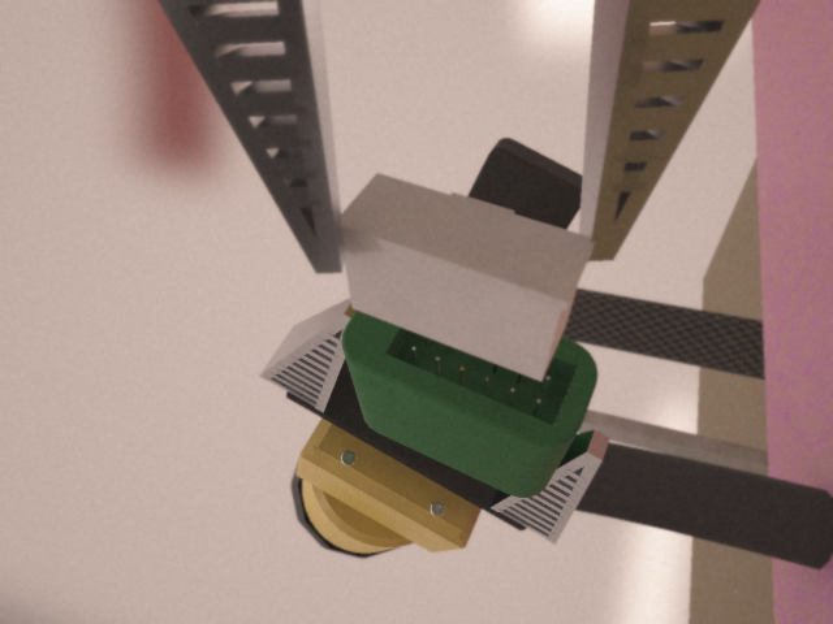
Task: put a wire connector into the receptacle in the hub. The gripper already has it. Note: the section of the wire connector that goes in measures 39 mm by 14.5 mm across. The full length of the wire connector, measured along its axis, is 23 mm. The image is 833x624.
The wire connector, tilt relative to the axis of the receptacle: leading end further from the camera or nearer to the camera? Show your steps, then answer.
Leading end at (457, 316)
20 mm back along its center line: (461, 241)
If it were straight, that would be at (460, 254)
The difference has a component of 13.0 px further from the camera
At about 4.76 px/mm, that's 13.0 / 4.76 = 2.7 mm
Its back end leans asin(2.7 / 20) = 8° that way, so its leading end points nearer to the camera
So: nearer
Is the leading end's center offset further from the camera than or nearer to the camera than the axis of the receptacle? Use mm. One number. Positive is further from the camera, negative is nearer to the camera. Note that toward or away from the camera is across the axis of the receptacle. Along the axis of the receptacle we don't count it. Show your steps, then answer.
Leading end at (457, 316), receptacle at (480, 359)
Gap along the axis ≈ 18.9 mm
Pushed straight in, it lands at (455, 360)
Its miss has a component of 3.3 px nearer to the camera
Scale that way ≈ 4.02 px/mm
Offset = 3.3 / 4.02 = 0.8 mm
So: -0.8
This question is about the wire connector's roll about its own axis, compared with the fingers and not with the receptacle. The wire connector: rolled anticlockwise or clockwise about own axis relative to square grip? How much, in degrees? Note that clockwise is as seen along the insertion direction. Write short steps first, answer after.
Across its leading end, its midline runs from (370, 284) to (554, 352)
Square in the fingers, that would run from (357, 320) to (557, 313)
So it's rolled about 28° clockwise
So: 28° clockwise
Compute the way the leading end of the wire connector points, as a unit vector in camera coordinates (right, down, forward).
[0.02, 0.64, 0.77]
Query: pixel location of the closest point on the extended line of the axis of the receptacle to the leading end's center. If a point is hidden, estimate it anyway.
(485, 315)
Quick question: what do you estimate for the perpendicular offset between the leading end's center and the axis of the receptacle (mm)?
5.5
